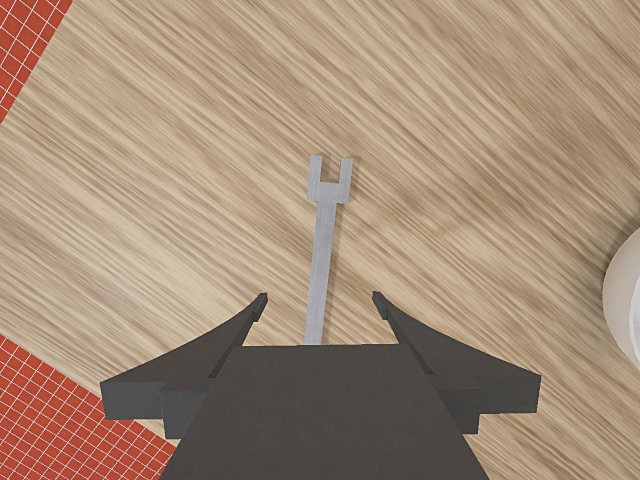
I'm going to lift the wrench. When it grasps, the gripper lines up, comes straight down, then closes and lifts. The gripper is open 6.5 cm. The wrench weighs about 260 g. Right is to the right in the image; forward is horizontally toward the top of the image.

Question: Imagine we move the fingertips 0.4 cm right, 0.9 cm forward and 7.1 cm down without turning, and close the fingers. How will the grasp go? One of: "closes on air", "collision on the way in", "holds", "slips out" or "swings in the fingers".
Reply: holds
